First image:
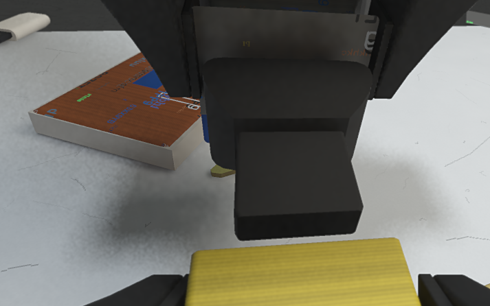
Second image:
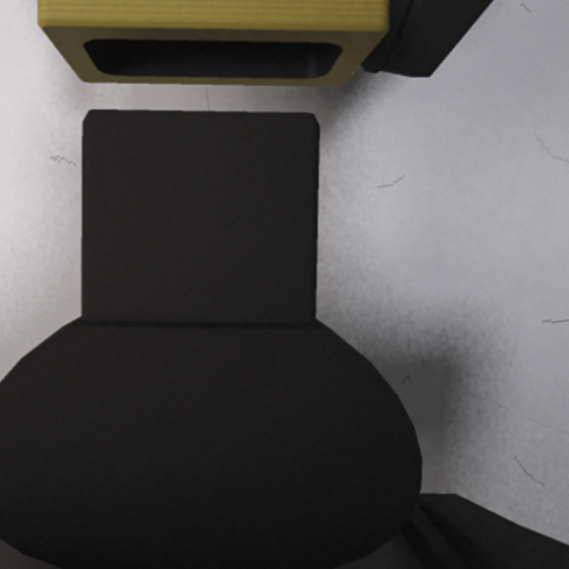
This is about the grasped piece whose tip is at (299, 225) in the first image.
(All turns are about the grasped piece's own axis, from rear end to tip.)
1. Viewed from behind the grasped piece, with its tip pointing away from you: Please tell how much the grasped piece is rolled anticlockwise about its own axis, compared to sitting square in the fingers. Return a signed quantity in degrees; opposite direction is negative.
0
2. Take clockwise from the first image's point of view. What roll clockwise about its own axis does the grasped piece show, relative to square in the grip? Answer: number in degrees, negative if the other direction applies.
0
